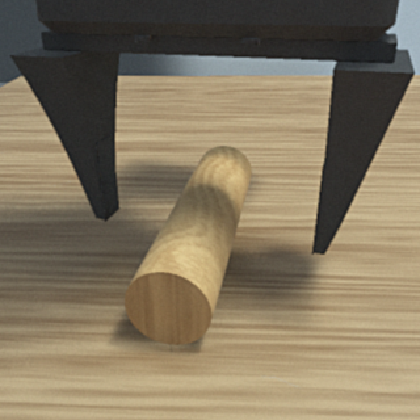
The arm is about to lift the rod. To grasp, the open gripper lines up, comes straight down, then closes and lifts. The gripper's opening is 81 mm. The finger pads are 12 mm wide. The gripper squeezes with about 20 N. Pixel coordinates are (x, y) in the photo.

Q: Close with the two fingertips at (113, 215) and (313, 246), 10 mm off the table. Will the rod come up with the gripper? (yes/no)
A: yes
